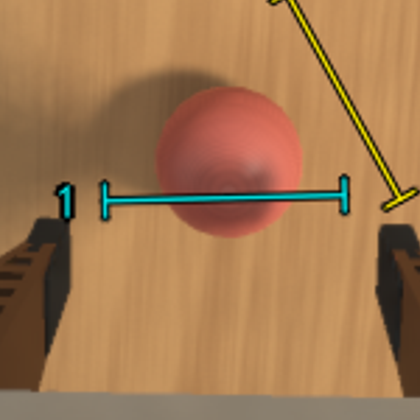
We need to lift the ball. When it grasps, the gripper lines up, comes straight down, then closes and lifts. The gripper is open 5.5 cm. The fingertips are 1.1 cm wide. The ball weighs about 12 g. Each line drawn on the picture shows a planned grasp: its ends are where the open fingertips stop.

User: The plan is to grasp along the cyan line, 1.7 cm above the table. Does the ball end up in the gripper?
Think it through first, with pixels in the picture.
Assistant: Open fingertips: (104, 200) and (344, 195)
Way in: clear.
The fingers overlap it by 1.6 cm from their tips.
Width at the pads: 3.2 cm
Once gripped, the pads press on it about 10° from head-on.
Weight: about 12 g
Center of mass: (229, 160), 0.9 cm horizontally from the middle of where it's gripped
The pads can hold that.
Answer: Yes
